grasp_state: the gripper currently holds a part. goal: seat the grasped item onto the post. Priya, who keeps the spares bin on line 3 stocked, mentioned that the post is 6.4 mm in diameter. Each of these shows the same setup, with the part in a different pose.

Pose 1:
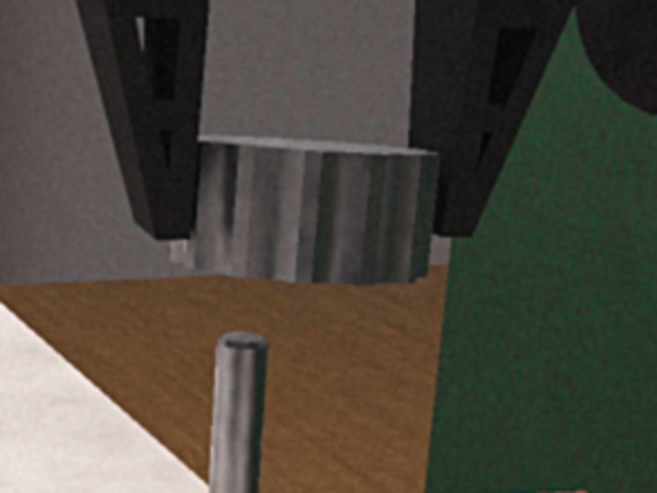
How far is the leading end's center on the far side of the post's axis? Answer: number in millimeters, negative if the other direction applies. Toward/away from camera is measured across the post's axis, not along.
-1.3
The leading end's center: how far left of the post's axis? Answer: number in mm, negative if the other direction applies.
-6.0
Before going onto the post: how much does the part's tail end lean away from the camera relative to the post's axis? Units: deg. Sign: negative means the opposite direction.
5
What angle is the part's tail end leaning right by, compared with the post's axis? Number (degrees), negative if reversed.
1

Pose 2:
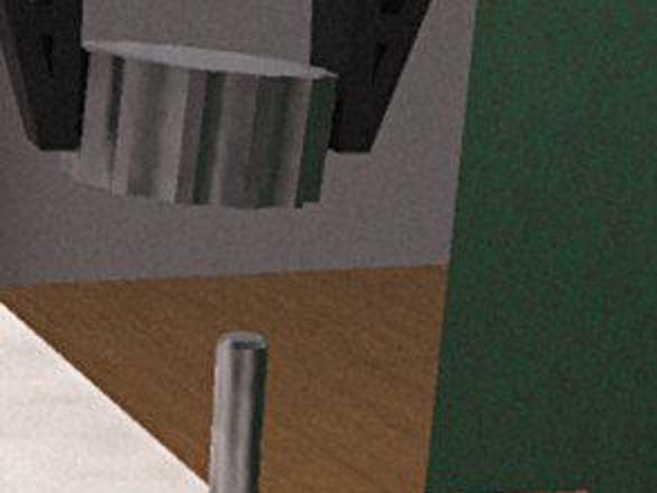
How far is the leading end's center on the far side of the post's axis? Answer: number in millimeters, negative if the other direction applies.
-1.7
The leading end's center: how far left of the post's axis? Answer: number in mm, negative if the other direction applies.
7.6
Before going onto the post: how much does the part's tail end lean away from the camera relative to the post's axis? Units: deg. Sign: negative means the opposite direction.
0
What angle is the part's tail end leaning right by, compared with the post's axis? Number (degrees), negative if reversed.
4

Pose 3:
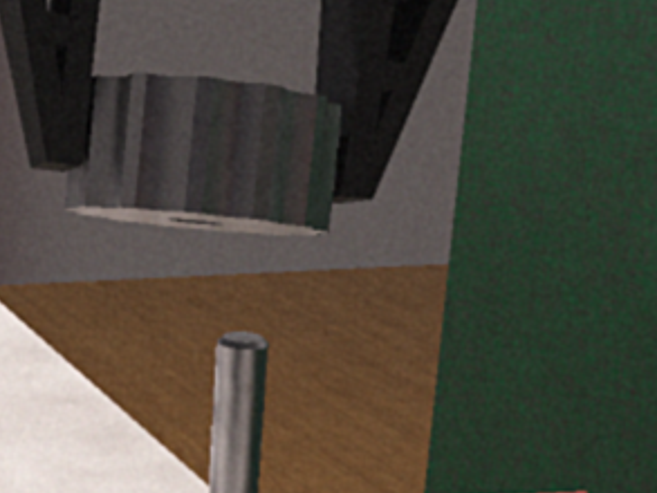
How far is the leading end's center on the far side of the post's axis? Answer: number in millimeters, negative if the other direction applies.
-5.0
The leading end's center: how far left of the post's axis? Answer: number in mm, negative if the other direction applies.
6.5
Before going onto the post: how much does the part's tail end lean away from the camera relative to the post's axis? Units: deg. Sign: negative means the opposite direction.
14
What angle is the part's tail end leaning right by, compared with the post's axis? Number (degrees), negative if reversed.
2

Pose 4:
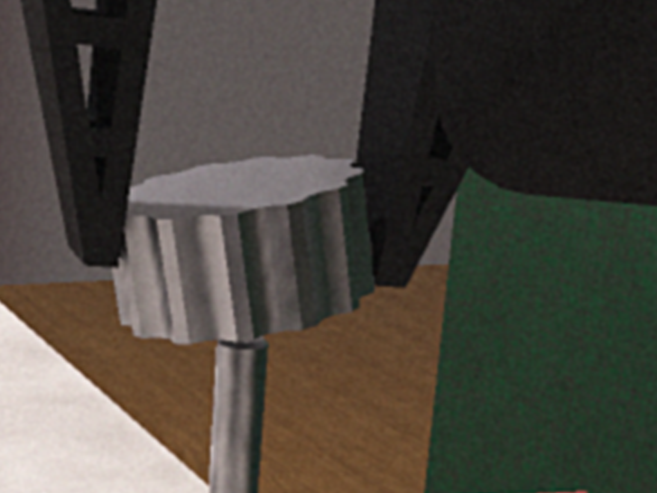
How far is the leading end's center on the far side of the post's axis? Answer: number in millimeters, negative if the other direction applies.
-1.3
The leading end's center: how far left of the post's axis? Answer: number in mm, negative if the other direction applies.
-0.1
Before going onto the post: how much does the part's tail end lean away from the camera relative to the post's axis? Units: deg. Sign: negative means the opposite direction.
-3
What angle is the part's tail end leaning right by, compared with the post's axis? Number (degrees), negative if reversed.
-11
